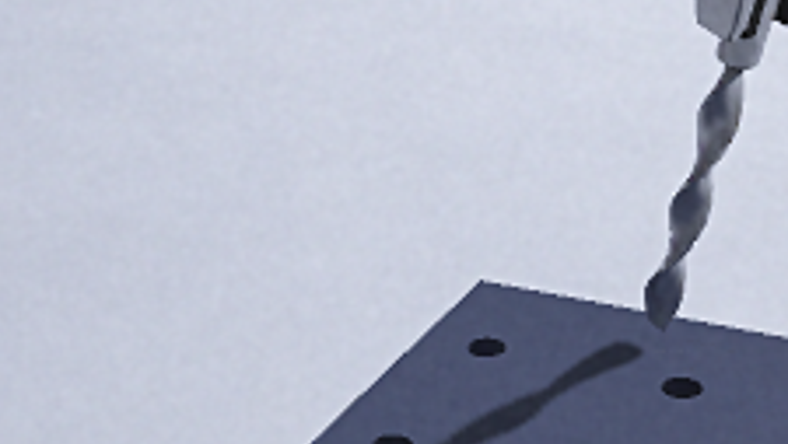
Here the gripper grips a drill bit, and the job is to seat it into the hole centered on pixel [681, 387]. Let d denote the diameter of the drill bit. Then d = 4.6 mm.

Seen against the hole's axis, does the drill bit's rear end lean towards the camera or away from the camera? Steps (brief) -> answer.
If it were straight, the drill bit would be seen about 63° from end-on
It's seen about 55° from end-on
Its rear end leans 63 - 55 = 8° towards the camera, so its leading end points away from the camera
Answer: towards

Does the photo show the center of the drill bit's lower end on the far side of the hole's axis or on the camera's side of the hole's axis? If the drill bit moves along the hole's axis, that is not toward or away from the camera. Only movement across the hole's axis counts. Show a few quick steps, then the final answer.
Leading end at (655, 318), hole at (681, 387)
Gap along the axis ≈ 2.5 mm
Pushed straight in, it lands at (654, 336)
Its miss has a component of 49.7 px away from the camera
Scale that way ≈ 4.14 px/mm
Offset = 49.7 / 4.14 = 12.0 mm
Answer: far side

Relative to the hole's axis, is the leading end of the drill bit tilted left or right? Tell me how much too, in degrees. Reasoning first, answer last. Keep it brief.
Leading end at (655, 318)
30 mm back along its center line: (727, 89)
If it were straight, that would be at (673, 66)
The difference has a component of 56.0 px right
At about 9.62 px/mm, that's 56.0 / 9.62 = 5.8 mm
Its rear end leans asin(5.8 / 30) = 11° that way, so its leading end points left
Answer: left, 11°

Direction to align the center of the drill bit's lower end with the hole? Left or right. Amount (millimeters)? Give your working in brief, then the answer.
Leading end at (655, 318), hole at (681, 387)
Gap along the axis ≈ 2.5 mm
Pushed straight in, it lands at (654, 336)
Its miss has a component of 31.0 px left
Scale that way ≈ 8.7 px/mm
Offset = 31.0 / 8.7 = 3.6 mm
Answer: right, 3.6 mm
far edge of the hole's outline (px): (682, 377)
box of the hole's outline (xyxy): [660, 377, 703, 398]
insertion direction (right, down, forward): [0.04, 0.81, 0.59]
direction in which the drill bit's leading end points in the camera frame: [-0.12, 0.68, 0.72]
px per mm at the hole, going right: 9.0
